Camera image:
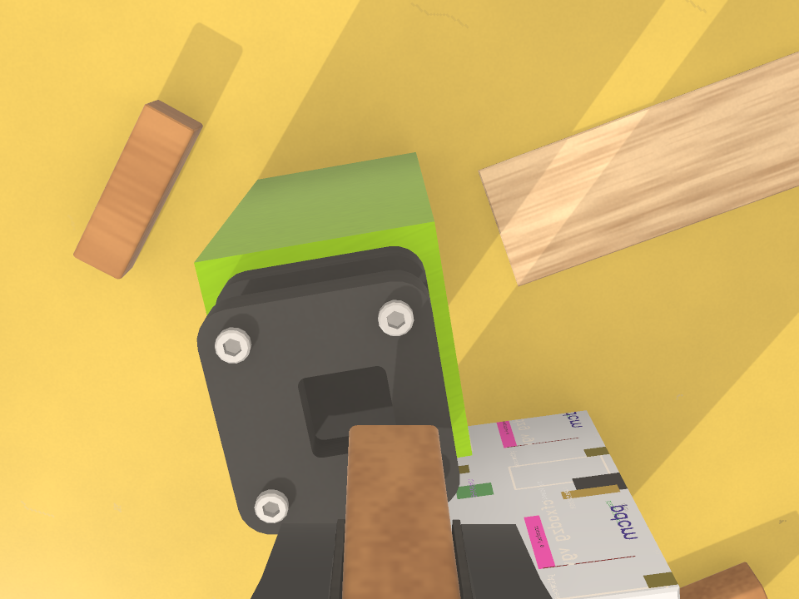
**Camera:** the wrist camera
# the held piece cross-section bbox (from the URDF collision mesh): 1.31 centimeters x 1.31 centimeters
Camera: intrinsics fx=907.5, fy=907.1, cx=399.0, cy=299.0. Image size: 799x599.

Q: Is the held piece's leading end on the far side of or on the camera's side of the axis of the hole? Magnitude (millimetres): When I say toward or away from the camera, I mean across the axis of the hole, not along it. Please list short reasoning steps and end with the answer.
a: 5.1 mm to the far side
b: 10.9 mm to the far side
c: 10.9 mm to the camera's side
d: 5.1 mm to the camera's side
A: Tip at (393, 462), hole at (348, 412)
Gap along the axis ≈ 6.2 mm
Pushed straight in, it lands at (392, 443)
Its miss has a component of 30.2 px away from the camera
Scale that way ≈ 5.91 px/mm
Offset = 30.2 / 5.91 = 5.1 mm
Answer: a

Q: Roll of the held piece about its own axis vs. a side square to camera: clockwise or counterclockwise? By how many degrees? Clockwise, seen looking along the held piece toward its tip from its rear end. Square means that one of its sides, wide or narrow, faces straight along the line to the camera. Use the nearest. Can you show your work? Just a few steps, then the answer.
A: Across its tip, its midline runs from (349, 462) to (437, 462)
Square to the camera, that would run from (349, 464) to (437, 460)
So it's rolled about 3° clockwise
Answer: clockwise, 3°

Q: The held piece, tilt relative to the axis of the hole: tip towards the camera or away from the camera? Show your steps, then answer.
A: If it were straight, the held piece would be seen about 27° from end-on
It's seen about 32° from end-on
Its rear end leans 32 - 27 = 5° away from the camera, so its tip points towards the camera
Answer: towards

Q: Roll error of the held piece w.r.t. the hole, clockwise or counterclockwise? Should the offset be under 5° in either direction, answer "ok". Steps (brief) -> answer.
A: Across its tip, its midline runs from (349, 462) to (437, 462)
Matched to the hole, that would run from (350, 469) to (436, 455)
So it's rolled about 10° clockwise
Answer: clockwise

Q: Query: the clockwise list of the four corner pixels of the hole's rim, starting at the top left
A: (296, 379), (384, 364), (399, 445), (313, 459)

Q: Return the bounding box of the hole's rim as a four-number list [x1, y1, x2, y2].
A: [296, 364, 399, 459]

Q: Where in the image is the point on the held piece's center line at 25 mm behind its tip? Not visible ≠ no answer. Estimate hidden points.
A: (397, 572)

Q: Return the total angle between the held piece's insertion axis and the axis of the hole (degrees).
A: 5°
